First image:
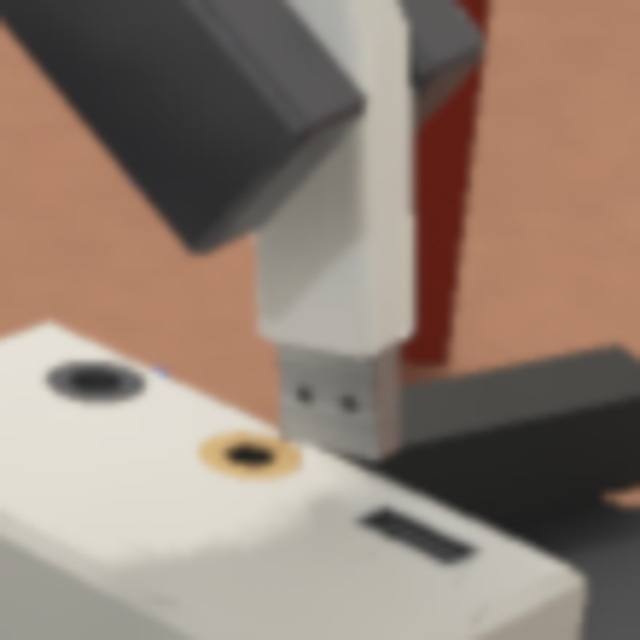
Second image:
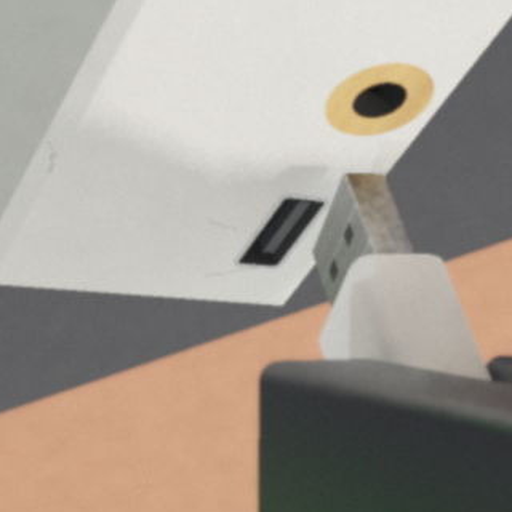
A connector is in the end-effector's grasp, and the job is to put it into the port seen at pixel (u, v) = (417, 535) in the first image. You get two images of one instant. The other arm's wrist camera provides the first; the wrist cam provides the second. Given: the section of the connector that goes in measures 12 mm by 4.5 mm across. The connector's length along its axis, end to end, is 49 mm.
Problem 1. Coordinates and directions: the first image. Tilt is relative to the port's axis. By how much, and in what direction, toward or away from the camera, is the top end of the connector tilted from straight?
4° away from the camera
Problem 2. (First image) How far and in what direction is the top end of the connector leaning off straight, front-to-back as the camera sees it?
4° away from the camera
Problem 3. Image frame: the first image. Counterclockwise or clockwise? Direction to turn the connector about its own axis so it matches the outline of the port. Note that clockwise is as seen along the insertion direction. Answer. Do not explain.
Clockwise
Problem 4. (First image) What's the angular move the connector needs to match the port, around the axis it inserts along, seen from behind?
9 degrees clockwise
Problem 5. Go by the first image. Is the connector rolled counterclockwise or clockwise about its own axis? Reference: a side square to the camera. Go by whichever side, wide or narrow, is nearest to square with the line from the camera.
Clockwise
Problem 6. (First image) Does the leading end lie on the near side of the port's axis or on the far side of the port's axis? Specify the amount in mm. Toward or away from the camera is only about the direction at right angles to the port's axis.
8 mm to the far side
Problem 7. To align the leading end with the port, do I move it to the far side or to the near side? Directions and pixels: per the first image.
Near side
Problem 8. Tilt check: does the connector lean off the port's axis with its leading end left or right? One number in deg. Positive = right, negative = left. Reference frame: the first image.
7
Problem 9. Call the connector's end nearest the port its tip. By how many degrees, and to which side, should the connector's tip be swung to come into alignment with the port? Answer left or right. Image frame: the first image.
7 degrees, left
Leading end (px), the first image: (340, 444)
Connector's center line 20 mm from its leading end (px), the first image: (333, 259)
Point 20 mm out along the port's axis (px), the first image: (437, 356)
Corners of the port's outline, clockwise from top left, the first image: (353, 520), (386, 506), (481, 551), (449, 566)
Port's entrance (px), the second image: (280, 232)
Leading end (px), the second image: (346, 212)
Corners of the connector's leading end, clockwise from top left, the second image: (343, 170), (384, 171), (349, 252), (310, 251)
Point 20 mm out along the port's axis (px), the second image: (321, 388)
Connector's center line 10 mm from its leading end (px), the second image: (373, 284)
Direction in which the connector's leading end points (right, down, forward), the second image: [-0.25, -0.77, 0.59]
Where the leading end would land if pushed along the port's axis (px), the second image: (334, 169)
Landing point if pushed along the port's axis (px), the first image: (335, 492)
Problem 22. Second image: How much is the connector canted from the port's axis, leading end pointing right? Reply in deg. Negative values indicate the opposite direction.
-3
